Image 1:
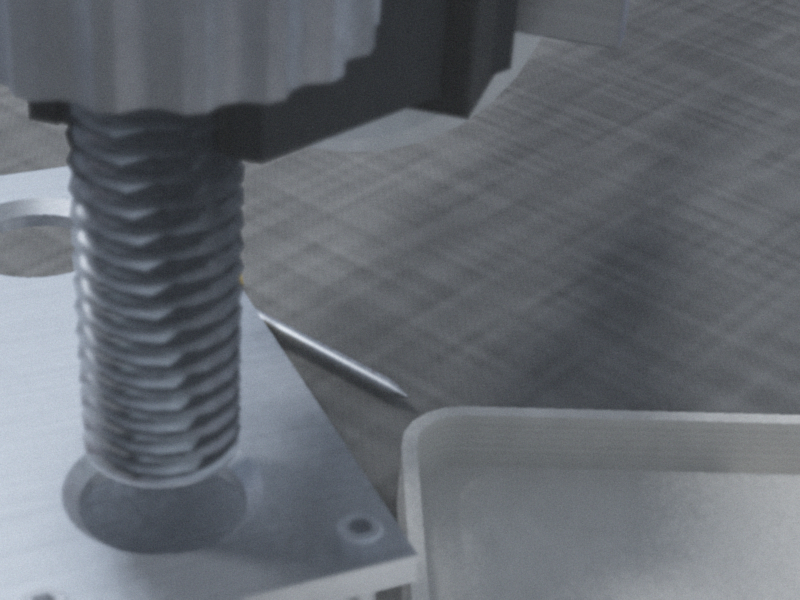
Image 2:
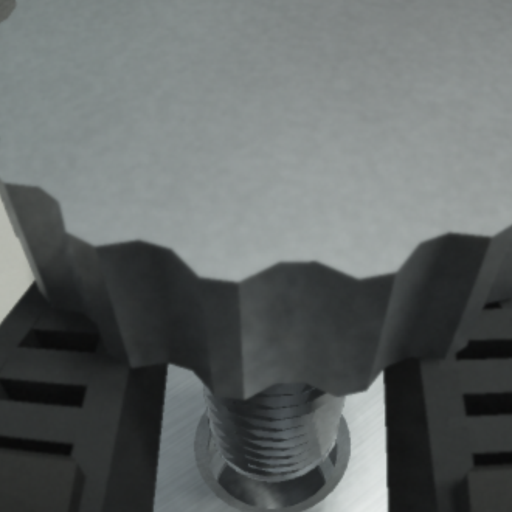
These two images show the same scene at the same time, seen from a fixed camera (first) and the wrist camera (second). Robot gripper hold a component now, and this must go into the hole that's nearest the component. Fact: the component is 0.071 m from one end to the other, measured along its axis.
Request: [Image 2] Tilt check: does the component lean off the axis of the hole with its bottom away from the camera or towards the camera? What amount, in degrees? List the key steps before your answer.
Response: If it were straight, the component would be seen about 24° from end-on
It's seen about 24° from end-on
Its rear end leans 24 - 24 = 0°
=> 0°
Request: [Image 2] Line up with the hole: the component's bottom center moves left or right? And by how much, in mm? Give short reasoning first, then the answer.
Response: Bottom at (273, 424), hole at (272, 443)
Gap along the axis ≈ 7.3 mm
Pushed straight in, it lands at (272, 443)
Its miss has a component of 0.0 px left
Scale that way ≈ 6.19 px/mm
Offset = 0.0 / 6.19 = 0.0 mm
=> 0.0 mm
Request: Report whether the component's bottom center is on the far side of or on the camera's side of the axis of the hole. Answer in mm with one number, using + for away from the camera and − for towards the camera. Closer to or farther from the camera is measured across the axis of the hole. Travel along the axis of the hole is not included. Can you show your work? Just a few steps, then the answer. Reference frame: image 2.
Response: Image 2: bottom at (273, 424), hole at (272, 443)
Image 1: bottom at (162, 443), hole at (163, 488)
Let g be the gap along the axis, d the offset away from image 2's camera, and s the offset to the right in image 2
s ≈ 0.0 mm
In image 2 it looks 2.9 mm out along the axis: 0.39 g + 0.92 d = 2.9
In image 1 it looks 5.7 mm out along the axis: 0.78 g - 0.57 d + 0.26 s = 5.7
Solving: g = 7.3 mm, d = 0.0 mm
=> 0.0
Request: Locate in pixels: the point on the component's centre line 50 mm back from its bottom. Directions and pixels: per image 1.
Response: (155, 75)
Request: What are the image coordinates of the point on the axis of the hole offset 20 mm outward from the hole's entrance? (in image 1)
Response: (160, 359)
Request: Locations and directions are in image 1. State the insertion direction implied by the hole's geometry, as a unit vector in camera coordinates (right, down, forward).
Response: [-0.06, 0.85, 0.53]
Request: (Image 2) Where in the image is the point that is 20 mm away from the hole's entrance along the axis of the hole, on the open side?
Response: (274, 387)
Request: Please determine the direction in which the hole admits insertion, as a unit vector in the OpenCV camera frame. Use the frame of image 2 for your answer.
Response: [0.06, 0.71, 0.71]
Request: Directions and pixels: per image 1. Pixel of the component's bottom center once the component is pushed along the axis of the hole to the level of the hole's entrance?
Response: (163, 488)
